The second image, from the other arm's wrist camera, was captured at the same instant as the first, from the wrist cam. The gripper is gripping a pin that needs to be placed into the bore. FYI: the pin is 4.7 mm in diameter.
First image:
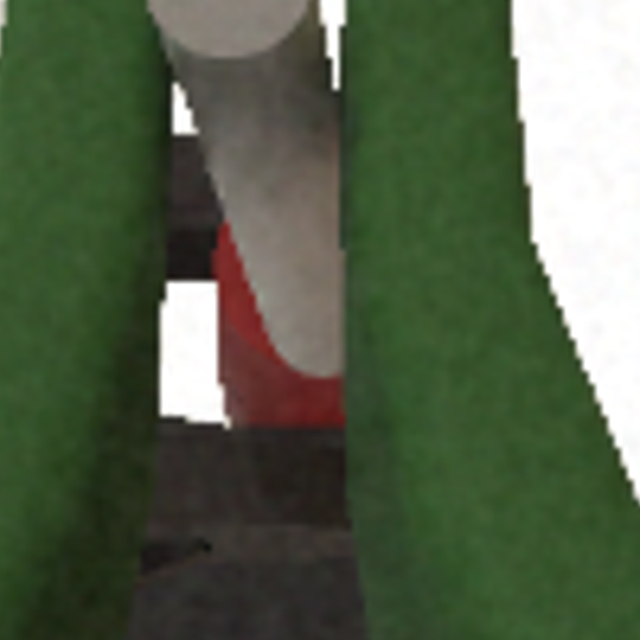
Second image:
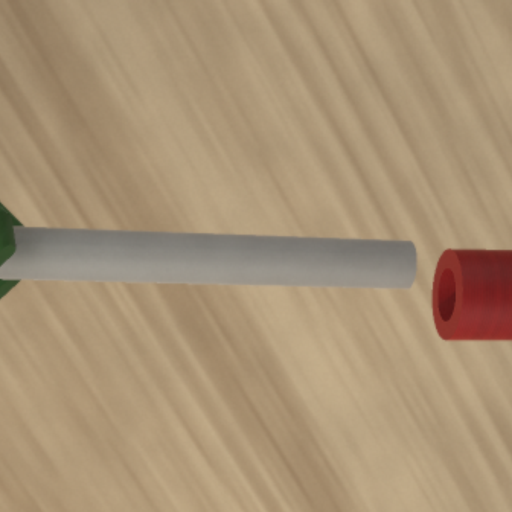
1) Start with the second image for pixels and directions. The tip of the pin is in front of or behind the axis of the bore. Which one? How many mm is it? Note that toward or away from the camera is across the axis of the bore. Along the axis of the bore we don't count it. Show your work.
Leading end at (408, 265), bore at (446, 294)
Gap along the axis ≈ 3.8 mm
Pushed straight in, it lands at (446, 265)
Its miss has a component of 1.4 px away from the viewer
Scale that way ≈ 3.44 px/mm
Offset = 1.4 / 3.44 = 0.4 mm
=> 0.4 mm behind

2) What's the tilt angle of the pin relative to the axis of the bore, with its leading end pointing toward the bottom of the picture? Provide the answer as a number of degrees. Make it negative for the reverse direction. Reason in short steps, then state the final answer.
Leading end at (408, 265)
30 mm back along its center line: (90, 255)
If it were straight, that would be at (92, 258)
The difference has a component of 3.0 px toward the top of the picture
At about 11.05 px/mm, that's 3.0 / 11.05 = 0.3 mm
Its back end leans asin(0.3 / 30) = 1° that way, so its leading end points toward the bottom of the picture
=> 1

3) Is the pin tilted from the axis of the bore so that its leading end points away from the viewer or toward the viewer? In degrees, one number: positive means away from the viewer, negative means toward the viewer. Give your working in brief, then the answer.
If it were straight, the pin would be seen about 74° from end-on
It's seen about 70° from end-on
Its back end leans 74 - 70 = 4° toward the viewer, so its leading end points away from the viewer
=> 4

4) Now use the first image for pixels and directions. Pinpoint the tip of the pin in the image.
(323, 317)

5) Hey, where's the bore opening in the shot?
(321, 263)

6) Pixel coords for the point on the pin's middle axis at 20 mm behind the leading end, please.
(296, 217)

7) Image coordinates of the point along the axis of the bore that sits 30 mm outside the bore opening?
(338, 97)

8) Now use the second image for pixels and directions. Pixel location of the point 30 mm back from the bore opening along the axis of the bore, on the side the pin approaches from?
(134, 290)

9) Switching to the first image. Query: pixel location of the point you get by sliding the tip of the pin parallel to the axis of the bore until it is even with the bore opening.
(322, 333)

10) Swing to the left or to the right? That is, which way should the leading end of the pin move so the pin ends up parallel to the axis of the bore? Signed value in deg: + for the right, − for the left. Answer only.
-4
